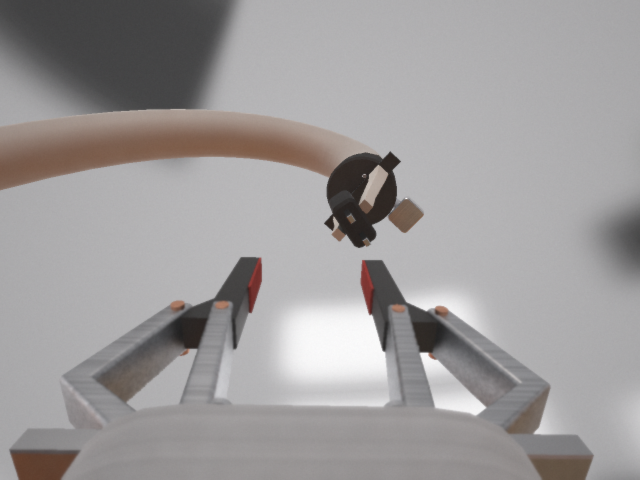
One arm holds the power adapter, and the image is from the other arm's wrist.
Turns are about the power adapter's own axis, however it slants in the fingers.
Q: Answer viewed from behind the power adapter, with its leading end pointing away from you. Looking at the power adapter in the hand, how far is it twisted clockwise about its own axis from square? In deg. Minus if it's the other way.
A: -16
